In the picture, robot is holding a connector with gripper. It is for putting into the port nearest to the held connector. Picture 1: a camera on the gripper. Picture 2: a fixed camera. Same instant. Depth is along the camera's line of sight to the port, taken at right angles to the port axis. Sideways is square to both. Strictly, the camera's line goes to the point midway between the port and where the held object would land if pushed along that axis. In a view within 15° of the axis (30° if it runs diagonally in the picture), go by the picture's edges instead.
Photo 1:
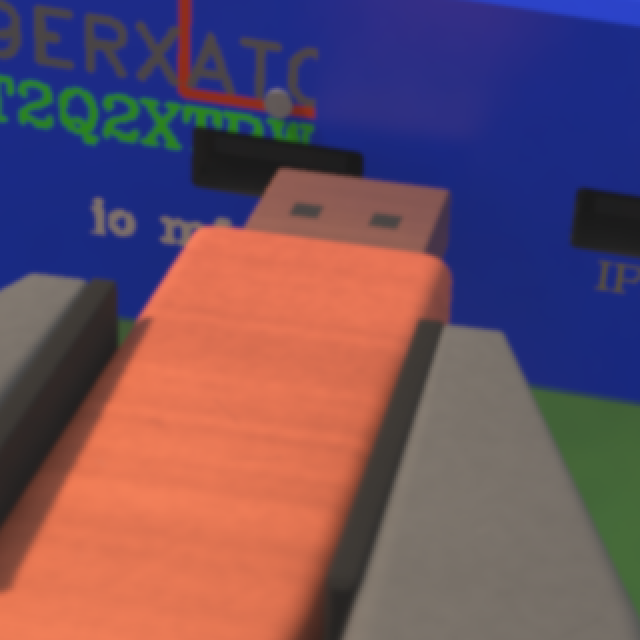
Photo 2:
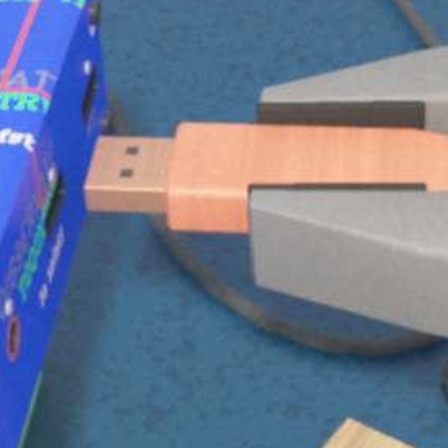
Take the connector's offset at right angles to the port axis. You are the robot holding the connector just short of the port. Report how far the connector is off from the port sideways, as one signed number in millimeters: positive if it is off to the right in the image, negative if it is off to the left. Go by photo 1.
+7 mm
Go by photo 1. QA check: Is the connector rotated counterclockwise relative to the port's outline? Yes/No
Yes
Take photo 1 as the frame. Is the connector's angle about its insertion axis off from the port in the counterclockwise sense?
Yes.
